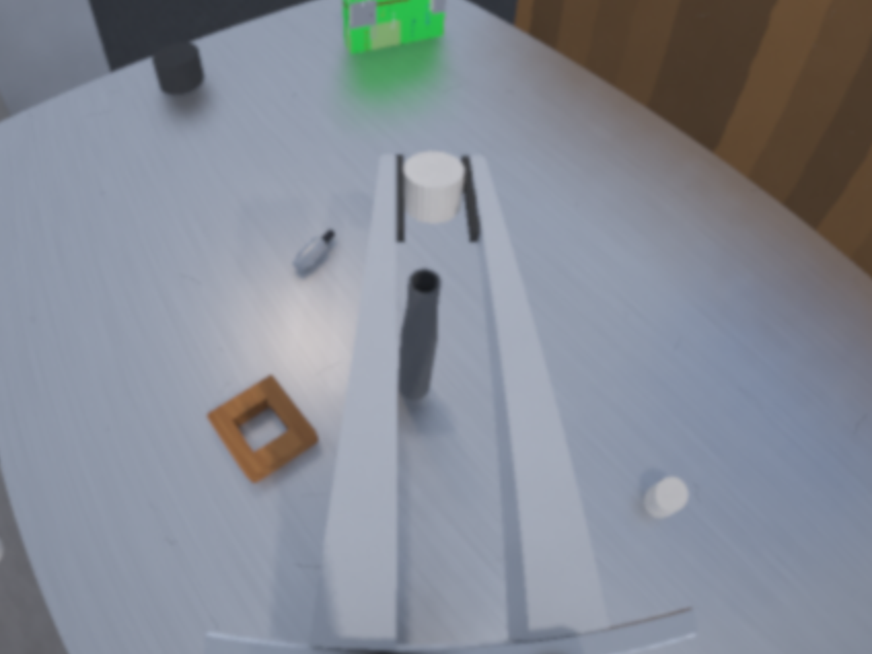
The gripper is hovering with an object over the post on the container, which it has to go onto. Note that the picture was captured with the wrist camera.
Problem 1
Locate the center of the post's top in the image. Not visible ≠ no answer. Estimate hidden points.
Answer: [424, 281]

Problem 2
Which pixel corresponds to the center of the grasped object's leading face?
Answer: [432, 204]

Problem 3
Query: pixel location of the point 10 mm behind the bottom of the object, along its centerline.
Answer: [433, 177]

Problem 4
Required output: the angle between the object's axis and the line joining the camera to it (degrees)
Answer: 49°

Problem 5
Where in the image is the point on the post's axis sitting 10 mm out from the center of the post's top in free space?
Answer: [426, 264]

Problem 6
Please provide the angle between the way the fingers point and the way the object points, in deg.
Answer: 96°

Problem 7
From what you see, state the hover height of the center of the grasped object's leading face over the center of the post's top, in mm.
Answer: 41 mm

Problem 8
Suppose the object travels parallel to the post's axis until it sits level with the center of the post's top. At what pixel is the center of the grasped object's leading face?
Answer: [424, 283]

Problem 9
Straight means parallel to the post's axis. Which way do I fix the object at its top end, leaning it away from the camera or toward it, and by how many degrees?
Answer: Toward the camera, 6°

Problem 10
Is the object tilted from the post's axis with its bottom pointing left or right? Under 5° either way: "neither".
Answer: neither

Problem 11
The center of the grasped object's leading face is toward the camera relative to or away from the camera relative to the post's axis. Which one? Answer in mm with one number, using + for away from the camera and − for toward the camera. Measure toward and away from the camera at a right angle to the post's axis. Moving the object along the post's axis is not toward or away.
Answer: -1
